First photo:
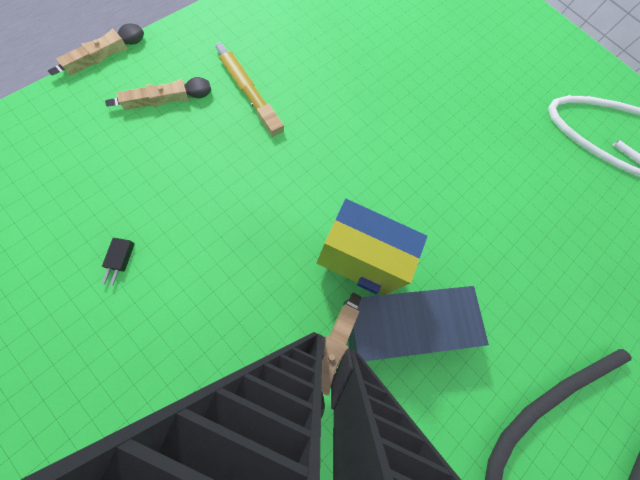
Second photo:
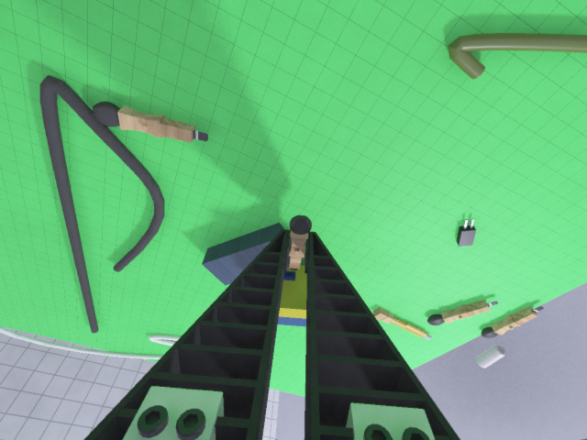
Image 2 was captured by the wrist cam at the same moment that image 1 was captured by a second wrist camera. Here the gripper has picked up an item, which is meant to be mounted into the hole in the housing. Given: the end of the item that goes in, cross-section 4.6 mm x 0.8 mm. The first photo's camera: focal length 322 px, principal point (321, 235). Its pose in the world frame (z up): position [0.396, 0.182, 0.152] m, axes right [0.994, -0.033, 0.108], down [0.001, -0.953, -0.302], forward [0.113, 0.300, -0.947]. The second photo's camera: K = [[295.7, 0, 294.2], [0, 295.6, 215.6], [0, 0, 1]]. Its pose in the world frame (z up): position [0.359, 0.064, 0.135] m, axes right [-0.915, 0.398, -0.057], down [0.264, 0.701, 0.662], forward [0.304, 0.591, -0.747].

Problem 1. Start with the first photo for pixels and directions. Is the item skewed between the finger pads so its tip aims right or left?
Right

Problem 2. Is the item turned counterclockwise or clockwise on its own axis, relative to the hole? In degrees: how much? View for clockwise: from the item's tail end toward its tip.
Can't tell exactly from this view: probably between 10 deg clockwise and 30 deg counterclockwise. A closer look or another angle would help.

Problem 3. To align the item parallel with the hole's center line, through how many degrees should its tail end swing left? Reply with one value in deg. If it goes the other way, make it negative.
-1

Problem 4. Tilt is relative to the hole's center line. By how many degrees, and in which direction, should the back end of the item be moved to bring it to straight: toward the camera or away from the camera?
9°, away from the camera

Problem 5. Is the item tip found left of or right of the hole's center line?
Left
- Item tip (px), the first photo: (357, 294)
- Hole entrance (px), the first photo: (367, 289)
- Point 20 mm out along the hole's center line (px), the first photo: (349, 334)
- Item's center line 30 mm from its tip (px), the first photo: (327, 362)
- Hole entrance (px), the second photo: (288, 274)
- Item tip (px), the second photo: (293, 269)
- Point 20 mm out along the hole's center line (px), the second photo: (289, 253)
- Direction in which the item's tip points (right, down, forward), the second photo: [-0.08, 0.63, 0.77]
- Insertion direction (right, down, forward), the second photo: [-0.04, 0.75, 0.66]
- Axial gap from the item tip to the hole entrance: 3.8 mm
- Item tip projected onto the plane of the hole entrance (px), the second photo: (293, 273)
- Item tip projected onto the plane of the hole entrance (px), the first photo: (360, 286)
